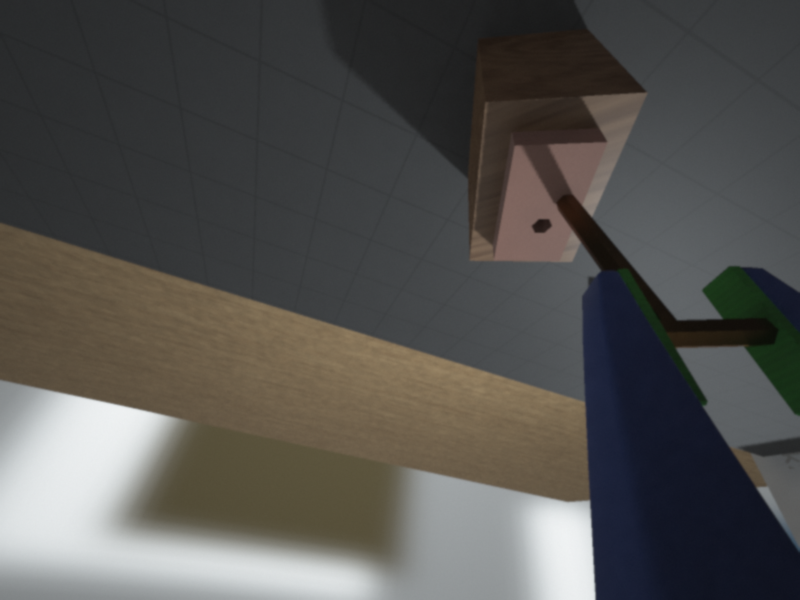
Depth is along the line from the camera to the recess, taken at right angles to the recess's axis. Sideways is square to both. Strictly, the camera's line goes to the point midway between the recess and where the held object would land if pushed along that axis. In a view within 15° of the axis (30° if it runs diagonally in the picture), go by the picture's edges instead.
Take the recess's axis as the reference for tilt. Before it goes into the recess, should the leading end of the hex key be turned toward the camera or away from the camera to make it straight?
toward
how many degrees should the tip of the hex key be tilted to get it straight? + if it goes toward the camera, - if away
+2°
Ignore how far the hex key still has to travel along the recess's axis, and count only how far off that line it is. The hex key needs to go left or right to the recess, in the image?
Left
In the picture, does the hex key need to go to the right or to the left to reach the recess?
It needs to go to the left.
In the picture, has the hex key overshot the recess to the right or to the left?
It has overshot to the right.
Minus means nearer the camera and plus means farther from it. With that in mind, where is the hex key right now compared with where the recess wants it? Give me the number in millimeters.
-6.9 mm
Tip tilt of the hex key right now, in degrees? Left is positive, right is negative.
+10°
